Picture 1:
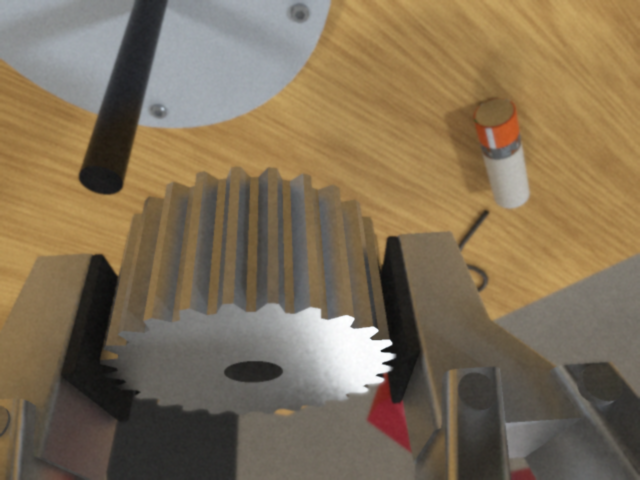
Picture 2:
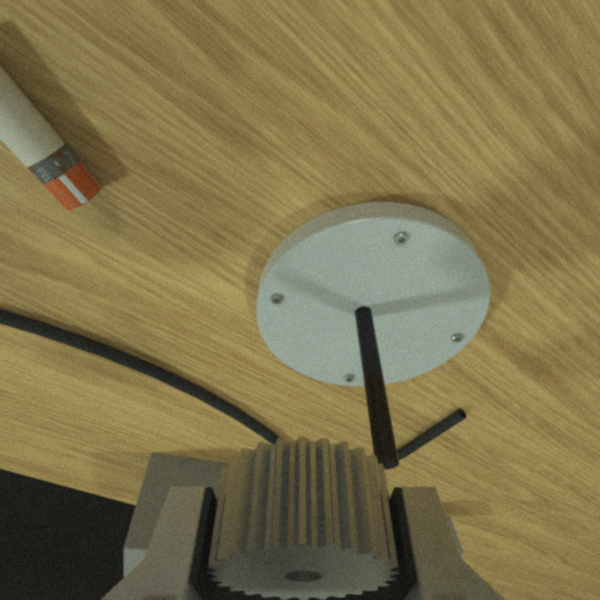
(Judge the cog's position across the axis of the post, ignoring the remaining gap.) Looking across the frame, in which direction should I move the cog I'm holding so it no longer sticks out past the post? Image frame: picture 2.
To the right.
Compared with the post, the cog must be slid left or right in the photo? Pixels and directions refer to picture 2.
Right
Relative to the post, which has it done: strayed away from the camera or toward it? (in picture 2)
toward
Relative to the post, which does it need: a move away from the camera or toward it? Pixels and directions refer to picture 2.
away
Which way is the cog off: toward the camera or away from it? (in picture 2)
Toward the camera, 14.0 mm.
